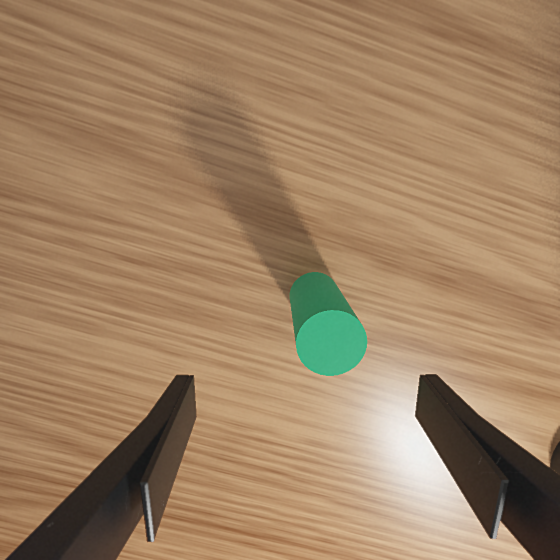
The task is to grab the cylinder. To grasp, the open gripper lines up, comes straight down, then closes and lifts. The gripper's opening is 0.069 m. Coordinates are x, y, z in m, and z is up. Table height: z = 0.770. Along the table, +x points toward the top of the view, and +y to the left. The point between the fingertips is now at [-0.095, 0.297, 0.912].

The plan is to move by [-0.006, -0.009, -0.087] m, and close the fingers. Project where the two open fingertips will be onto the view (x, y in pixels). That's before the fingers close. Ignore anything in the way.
[246, 314] and [369, 314]

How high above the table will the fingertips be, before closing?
0.055 m

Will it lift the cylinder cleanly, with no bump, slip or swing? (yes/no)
yes
